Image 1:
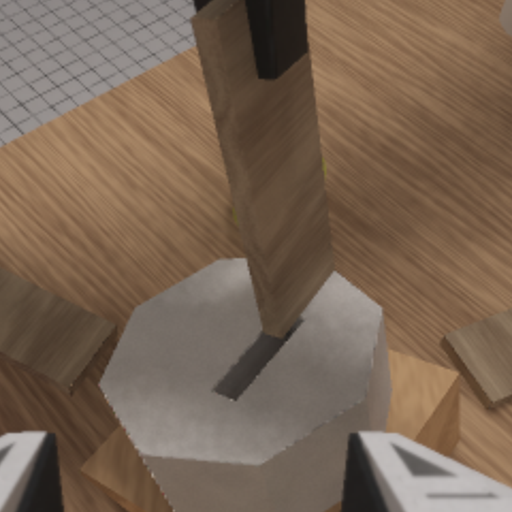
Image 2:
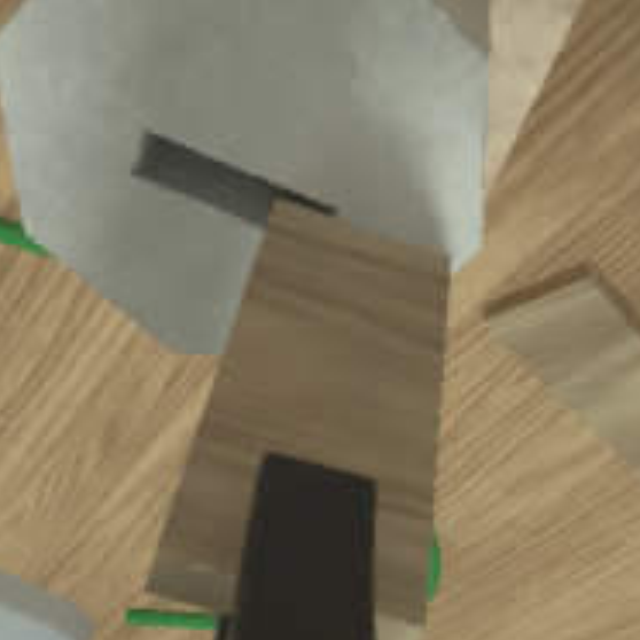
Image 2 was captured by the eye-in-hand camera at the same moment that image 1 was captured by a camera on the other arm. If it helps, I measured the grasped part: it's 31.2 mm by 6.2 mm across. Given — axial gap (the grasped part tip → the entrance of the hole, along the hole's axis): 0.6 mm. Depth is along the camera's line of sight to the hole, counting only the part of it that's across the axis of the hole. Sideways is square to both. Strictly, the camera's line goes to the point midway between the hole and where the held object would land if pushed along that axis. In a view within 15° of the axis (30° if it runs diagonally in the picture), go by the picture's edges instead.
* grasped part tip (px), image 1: (300, 300)
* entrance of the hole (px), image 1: (258, 353)
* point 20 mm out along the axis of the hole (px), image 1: (242, 302)
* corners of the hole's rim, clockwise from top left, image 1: (280, 311), (303, 319), (235, 400), (212, 389)
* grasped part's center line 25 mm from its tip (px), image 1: (288, 232)
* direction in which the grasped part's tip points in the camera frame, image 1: [0.23, 0.64, 0.73]
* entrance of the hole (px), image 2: (235, 193)
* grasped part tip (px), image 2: (359, 242)
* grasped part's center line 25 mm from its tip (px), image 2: (344, 319)
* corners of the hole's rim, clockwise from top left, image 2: (145, 131), (337, 211), (320, 252), (132, 175)
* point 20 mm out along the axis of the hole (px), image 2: (211, 245)
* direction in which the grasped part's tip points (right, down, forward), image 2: [0.01, -0.58, 0.81]
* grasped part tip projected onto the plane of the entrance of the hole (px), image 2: (360, 241)
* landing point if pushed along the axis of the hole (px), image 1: (300, 302)
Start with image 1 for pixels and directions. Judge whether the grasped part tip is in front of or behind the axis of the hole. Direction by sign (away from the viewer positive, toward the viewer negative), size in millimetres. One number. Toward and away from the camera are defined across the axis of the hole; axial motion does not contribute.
16.0
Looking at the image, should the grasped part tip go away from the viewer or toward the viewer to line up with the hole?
toward
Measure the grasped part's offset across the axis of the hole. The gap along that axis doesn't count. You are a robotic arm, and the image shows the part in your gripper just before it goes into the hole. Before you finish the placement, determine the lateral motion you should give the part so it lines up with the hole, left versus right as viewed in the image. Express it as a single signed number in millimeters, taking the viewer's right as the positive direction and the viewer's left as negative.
-15.3 mm
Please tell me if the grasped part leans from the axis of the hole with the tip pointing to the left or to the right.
left
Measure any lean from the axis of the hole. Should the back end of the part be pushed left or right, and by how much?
Left, 2°
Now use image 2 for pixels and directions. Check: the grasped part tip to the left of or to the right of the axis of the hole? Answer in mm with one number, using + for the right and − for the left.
22.2
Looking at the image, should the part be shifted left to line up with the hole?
Yes
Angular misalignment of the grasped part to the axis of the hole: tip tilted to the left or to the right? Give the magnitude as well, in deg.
1° left
